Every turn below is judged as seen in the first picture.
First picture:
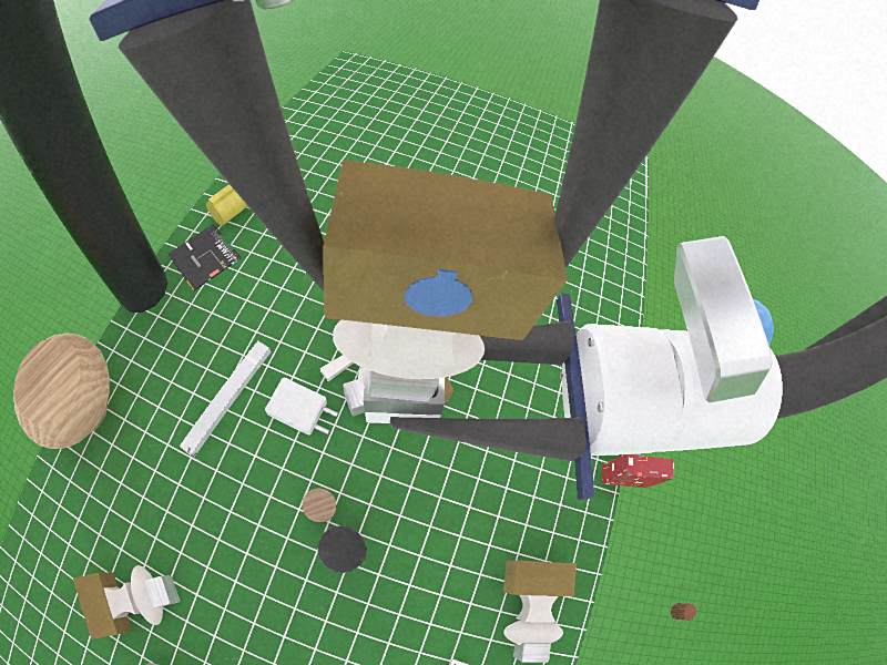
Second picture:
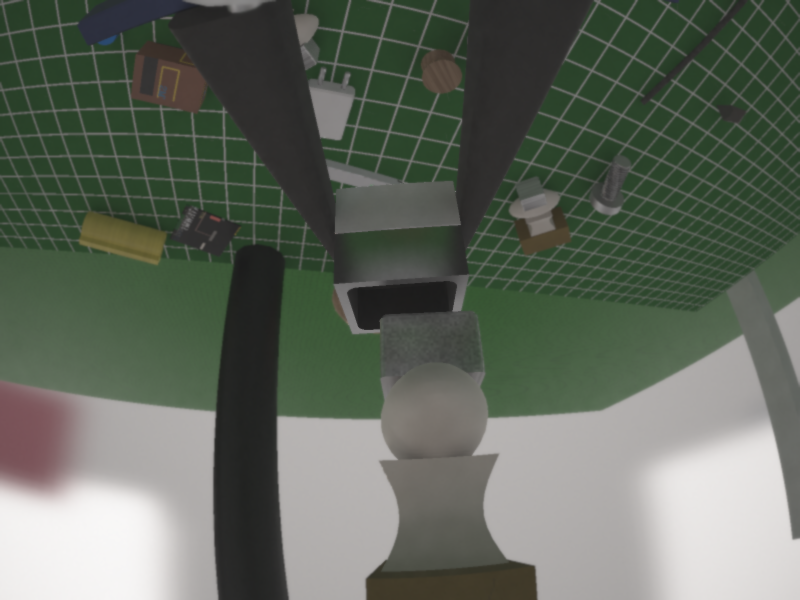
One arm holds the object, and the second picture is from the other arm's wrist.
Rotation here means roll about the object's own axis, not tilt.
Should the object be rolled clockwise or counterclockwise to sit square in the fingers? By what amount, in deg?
Counterclockwise, 3 deg
